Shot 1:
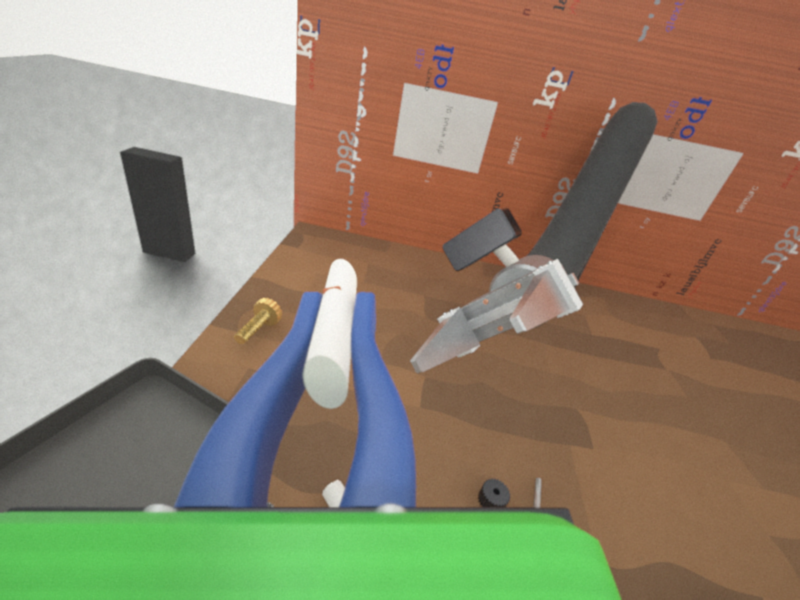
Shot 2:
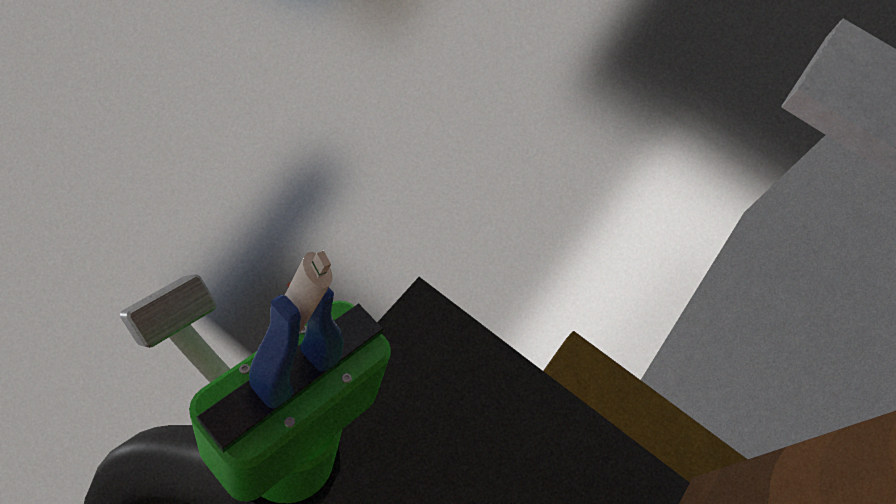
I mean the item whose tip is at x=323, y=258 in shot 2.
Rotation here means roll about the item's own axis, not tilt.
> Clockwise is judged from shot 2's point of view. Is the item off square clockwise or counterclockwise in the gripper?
clockwise
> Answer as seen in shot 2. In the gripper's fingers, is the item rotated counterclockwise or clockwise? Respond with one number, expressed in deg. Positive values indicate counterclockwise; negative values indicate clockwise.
-11
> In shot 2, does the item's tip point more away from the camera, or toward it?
toward
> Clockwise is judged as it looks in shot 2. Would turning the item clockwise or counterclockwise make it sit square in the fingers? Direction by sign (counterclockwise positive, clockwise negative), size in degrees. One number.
11
